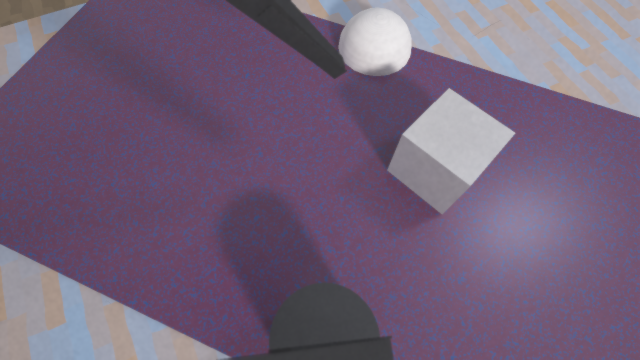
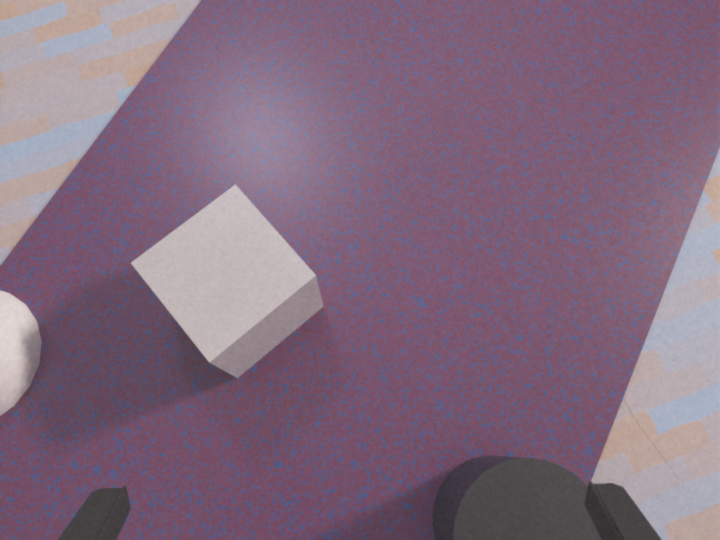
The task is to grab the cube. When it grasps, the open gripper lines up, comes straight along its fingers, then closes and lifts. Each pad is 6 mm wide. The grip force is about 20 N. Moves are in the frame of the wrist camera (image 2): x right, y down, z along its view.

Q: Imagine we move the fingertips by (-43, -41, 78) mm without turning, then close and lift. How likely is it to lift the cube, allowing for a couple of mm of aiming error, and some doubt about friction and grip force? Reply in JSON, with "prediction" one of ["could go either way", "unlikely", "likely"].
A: {"prediction": "likely"}
